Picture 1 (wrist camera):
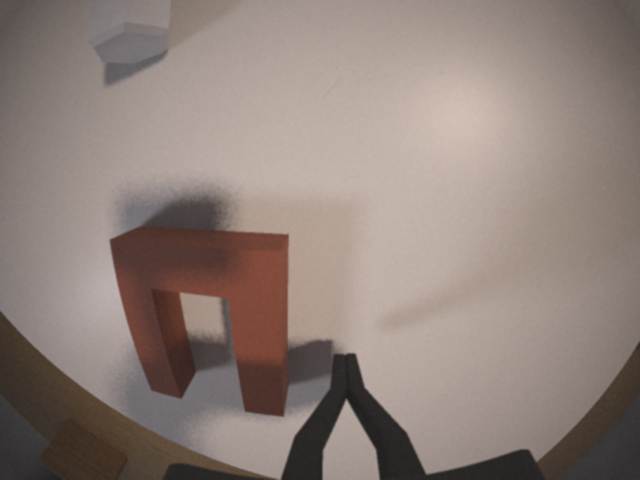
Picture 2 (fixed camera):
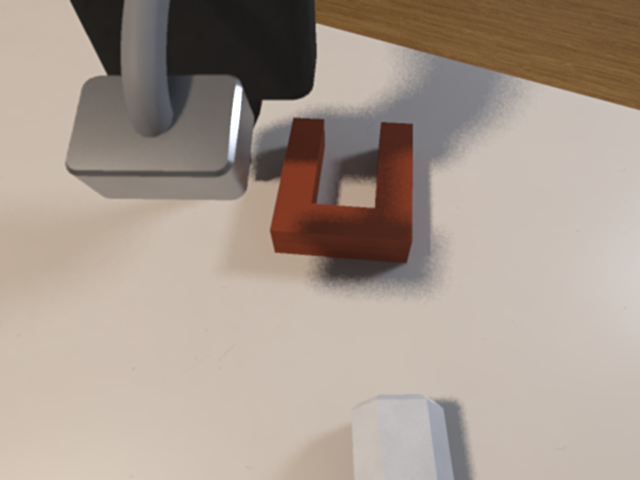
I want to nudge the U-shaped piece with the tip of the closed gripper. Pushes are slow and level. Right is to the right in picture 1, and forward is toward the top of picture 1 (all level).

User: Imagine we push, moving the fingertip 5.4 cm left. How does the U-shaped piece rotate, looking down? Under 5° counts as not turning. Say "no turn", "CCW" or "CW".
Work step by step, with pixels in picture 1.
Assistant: The push goes from (344, 361) to (238, 356).
In picture 1, it goes mostly left.
The center of mass is at (203, 317). Projected to the push's height, it's at (199, 322).
The push's line passes below the center of mass.
Pushing left, below the center of mass, turns it clockwise.
Answer: CW
